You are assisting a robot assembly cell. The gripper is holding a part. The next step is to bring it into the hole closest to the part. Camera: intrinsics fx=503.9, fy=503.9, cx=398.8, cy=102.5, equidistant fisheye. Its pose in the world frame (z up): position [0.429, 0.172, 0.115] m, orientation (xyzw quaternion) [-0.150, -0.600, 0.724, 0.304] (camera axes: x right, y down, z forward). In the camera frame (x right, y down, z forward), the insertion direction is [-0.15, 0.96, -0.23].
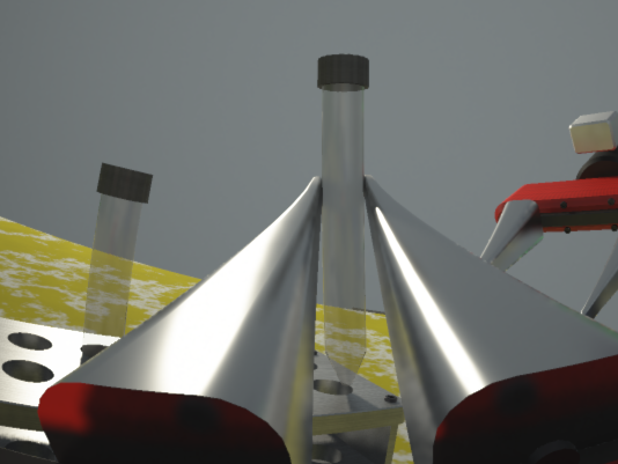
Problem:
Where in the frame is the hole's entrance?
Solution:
[331, 386]
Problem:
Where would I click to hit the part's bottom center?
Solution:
[346, 384]
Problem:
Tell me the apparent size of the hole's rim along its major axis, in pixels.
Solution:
45
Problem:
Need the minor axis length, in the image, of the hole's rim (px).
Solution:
14
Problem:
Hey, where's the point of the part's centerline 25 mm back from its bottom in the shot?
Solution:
[344, 315]
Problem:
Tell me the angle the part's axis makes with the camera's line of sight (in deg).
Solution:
67
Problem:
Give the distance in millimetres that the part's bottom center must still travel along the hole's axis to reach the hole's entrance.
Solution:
2.3 mm
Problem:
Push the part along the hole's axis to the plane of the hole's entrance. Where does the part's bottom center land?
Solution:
[345, 390]
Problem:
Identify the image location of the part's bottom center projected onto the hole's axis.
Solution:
[331, 380]
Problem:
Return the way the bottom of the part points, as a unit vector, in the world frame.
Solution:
[-0.18, 0.03, -0.98]
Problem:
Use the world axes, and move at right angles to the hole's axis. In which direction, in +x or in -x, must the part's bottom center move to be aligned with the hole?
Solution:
+x
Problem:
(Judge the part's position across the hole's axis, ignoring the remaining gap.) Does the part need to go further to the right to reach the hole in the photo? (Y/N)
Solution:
N
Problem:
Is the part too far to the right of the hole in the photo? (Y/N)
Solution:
Y
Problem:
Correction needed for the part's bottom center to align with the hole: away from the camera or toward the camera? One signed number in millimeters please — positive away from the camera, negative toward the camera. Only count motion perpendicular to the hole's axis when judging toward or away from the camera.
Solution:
1.0
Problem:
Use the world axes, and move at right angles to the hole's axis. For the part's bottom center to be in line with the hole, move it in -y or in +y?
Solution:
-y
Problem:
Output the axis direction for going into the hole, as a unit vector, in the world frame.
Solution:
[0.00, 0.00, -1.00]
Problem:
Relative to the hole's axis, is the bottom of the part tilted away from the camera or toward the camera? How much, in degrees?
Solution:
4° away
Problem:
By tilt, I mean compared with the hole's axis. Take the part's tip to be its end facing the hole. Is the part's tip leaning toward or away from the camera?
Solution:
It's leaning away from the camera.
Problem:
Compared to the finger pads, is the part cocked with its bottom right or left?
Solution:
Left
